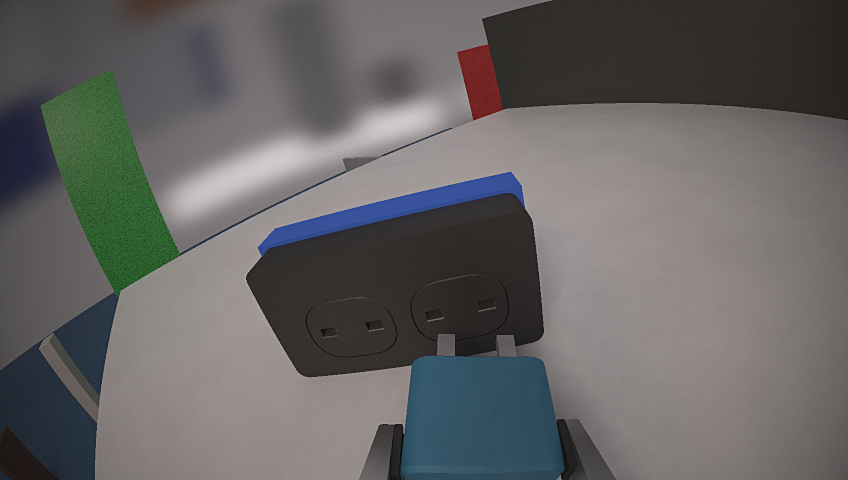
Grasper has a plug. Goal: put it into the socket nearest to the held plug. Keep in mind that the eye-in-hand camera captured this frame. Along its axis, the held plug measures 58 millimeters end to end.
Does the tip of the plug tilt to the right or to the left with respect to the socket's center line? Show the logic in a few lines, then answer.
Tip at (475, 337)
50 mm back along its center line: (481, 460)
If it were straight, that would be at (489, 451)
The difference has a component of 8.8 px to the left
At about 3.57 px/mm, that's 8.8 / 3.57 = 2.5 mm
Its rear end leans asin(2.5 / 50) = 3° that way, so its tip points to the right
=> right
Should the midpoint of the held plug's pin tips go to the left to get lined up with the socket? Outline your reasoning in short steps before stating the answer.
Tip at (475, 337), socket at (460, 310)
Gap along the axis ≈ 16.4 mm
Pushed straight in, it lands at (471, 311)
Its miss has a component of 11.5 px to the right
Scale that way ≈ 2.43 px/mm
Offset = 11.5 / 2.43 = 4.7 mm
=> yes
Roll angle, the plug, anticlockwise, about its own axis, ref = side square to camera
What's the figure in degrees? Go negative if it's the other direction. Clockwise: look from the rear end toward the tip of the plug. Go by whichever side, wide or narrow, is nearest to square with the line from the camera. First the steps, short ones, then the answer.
Across its tip, its midline runs from (437, 336) to (512, 337)
Square to the camera, that would run from (438, 339) to (512, 334)
So it's rolled about 7° clockwise
=> -7
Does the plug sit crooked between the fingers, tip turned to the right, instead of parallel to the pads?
yes
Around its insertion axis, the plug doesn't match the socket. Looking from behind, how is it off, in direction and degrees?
Clockwise by 14°
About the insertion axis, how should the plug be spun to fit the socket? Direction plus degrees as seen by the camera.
CCW 14°
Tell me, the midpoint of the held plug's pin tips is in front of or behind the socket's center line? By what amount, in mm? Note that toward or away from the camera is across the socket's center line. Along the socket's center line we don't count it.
behind, 1.4 mm
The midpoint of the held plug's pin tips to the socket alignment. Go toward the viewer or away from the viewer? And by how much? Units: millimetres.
toward, 1.4 mm
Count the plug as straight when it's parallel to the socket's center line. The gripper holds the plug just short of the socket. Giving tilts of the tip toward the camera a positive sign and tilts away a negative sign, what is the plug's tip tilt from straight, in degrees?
+6°
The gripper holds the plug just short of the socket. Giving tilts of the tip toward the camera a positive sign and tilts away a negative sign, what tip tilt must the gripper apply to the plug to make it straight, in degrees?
-6°
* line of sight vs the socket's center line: 37 degrees
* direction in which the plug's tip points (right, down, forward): [0.06, -0.52, 0.85]
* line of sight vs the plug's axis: 47 degrees
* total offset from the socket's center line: 4.9 mm
